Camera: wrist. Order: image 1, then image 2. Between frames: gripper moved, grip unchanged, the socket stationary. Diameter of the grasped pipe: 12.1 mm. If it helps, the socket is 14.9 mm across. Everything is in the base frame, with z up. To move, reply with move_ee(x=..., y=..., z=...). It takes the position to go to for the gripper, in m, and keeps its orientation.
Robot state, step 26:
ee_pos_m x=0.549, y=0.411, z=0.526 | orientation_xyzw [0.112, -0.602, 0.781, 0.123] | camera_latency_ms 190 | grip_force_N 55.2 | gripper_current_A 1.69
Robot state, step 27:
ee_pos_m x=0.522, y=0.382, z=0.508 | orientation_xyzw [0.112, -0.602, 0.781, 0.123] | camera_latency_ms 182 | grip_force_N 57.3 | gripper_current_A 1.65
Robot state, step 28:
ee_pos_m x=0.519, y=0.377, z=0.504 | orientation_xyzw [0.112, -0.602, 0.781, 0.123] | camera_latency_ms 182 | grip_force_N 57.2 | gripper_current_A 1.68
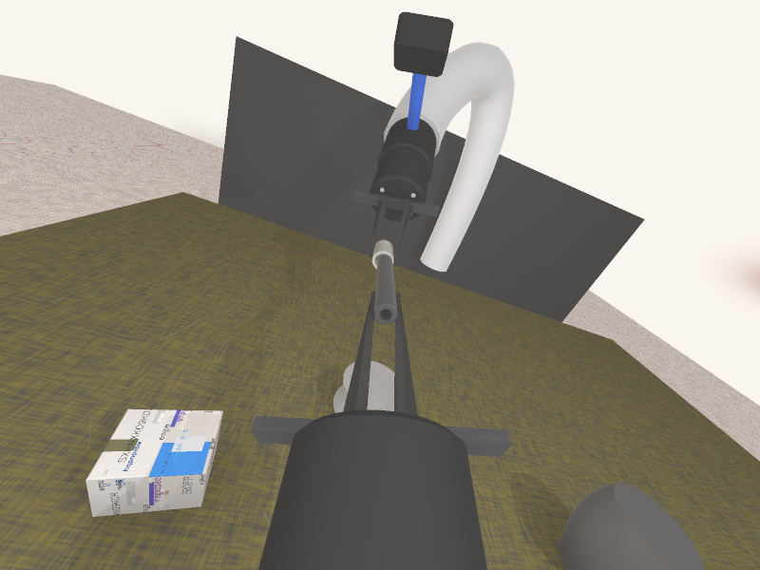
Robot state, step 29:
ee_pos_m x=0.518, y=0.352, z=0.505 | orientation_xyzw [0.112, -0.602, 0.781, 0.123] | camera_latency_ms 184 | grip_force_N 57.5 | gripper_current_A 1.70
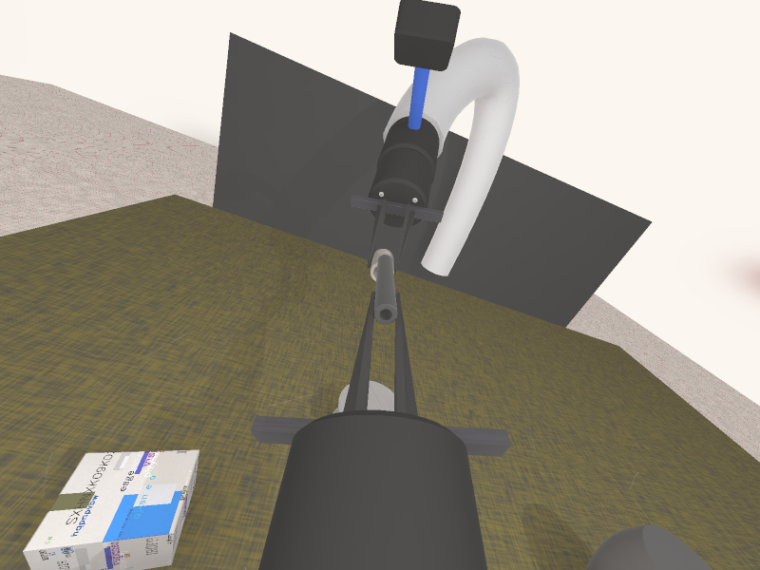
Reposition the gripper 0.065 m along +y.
move_ee(x=0.518, y=0.417, z=0.505)
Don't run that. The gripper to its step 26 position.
move_ee(x=0.549, y=0.411, z=0.526)
